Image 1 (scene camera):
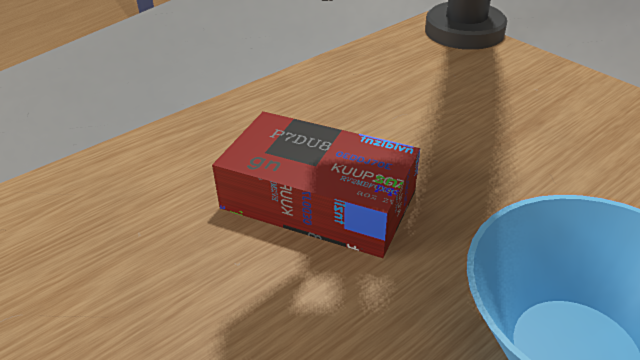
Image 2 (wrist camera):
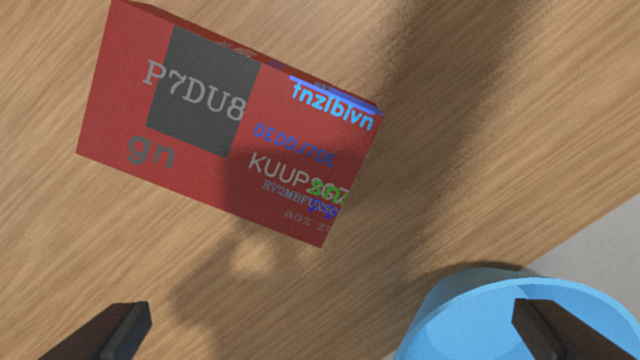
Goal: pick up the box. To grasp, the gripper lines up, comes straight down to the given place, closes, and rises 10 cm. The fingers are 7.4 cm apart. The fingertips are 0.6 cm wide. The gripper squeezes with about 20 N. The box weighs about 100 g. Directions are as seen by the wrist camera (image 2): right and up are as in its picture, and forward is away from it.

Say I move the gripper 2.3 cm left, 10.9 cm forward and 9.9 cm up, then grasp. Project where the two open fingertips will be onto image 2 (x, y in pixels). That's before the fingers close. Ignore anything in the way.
[198, 29] and [354, 26]

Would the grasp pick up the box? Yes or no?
No

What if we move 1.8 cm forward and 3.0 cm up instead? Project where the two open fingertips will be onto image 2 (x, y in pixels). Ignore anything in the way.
[180, 171] and [477, 167]

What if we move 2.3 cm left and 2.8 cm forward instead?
[109, 279] and [377, 276]

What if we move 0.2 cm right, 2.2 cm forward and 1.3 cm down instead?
[192, 334] and [479, 332]

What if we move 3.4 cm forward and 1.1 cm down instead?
[199, 312] and [456, 310]
